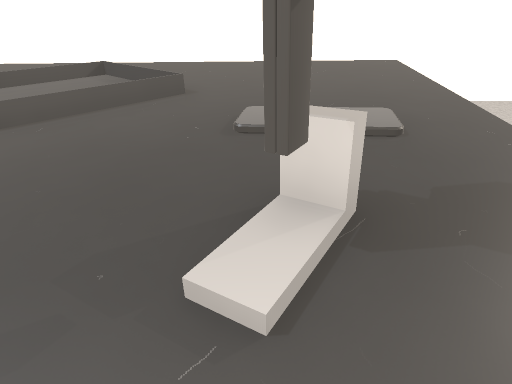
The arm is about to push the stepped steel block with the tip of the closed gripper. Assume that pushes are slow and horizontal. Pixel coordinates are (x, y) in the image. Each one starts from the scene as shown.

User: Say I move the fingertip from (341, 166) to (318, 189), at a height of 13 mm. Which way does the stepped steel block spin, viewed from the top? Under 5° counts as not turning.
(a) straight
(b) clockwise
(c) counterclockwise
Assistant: a

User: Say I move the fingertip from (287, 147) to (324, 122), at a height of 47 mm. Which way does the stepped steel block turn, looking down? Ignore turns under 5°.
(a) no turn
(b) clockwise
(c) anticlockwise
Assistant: a

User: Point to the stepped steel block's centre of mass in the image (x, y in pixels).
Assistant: (303, 196)
